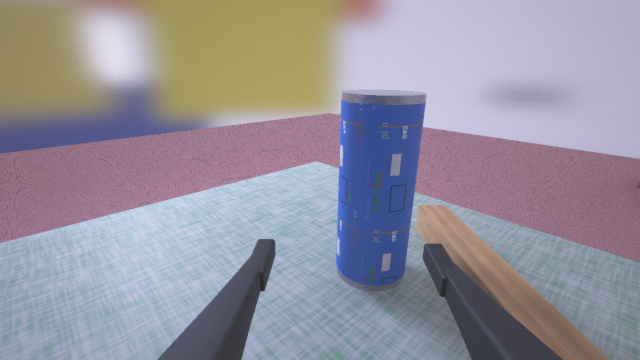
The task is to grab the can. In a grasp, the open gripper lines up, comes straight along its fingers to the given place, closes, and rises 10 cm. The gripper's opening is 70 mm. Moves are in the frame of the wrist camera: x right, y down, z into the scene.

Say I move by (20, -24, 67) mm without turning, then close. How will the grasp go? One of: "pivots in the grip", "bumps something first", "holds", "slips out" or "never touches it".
holds

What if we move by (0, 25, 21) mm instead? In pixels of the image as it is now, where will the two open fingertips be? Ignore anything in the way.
(281, 285) and (410, 289)
